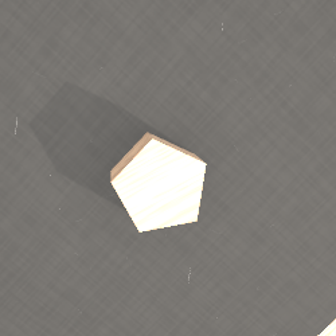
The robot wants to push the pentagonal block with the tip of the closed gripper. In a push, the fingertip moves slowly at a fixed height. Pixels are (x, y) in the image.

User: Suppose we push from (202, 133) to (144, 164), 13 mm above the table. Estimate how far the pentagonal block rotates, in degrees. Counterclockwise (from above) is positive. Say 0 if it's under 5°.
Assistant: 26
